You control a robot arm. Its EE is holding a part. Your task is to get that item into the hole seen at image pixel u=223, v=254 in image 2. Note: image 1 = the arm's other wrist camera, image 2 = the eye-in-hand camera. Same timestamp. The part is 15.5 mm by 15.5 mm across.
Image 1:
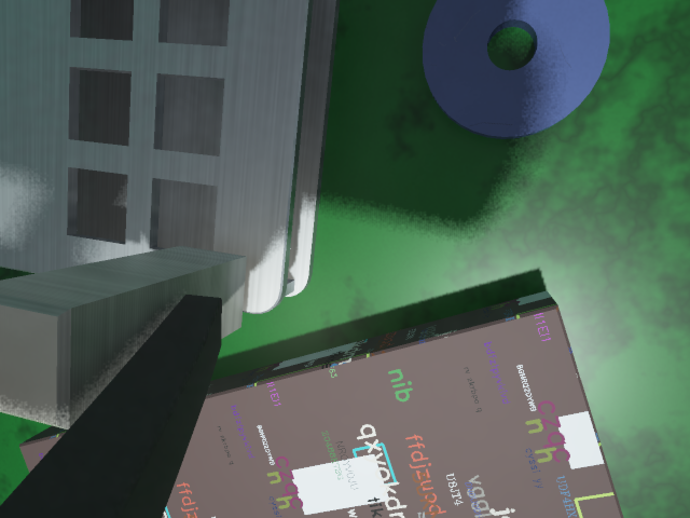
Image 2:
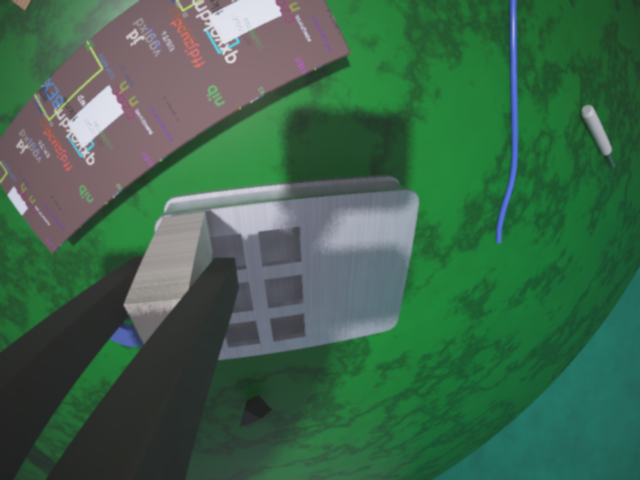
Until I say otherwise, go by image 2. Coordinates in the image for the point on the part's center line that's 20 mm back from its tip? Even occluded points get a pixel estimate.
[179, 263]
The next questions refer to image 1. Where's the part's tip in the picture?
[213, 285]
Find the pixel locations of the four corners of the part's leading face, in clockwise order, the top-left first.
[187, 250], [244, 259], [239, 320], [183, 310]
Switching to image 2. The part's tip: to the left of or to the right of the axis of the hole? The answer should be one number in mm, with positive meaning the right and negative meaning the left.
-14.5
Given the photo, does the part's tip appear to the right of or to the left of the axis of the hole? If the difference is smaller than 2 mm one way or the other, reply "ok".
Left
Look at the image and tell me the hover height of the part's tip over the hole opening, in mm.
3.9
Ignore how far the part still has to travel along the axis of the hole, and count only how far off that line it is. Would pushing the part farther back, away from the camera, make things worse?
No
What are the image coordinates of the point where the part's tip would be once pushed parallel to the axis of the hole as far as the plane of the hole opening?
[189, 228]
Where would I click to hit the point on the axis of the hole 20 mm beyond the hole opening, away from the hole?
[221, 285]
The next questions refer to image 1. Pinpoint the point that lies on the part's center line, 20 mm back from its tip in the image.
[155, 306]
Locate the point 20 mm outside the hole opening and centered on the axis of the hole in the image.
[120, 224]
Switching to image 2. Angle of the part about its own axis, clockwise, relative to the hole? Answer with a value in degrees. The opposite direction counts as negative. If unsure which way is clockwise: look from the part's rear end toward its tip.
0
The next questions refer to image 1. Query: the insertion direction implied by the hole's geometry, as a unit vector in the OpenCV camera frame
[0.23, -0.14, 0.96]
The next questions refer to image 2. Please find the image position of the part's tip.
[188, 232]
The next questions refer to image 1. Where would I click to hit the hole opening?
[182, 218]
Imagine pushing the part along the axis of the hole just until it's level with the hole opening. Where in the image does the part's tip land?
[222, 282]
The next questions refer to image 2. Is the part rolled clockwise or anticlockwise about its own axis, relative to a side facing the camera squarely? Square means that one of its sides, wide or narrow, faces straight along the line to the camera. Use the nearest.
Anticlockwise
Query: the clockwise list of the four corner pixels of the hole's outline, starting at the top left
[199, 238], [241, 233], [246, 269], [207, 274]
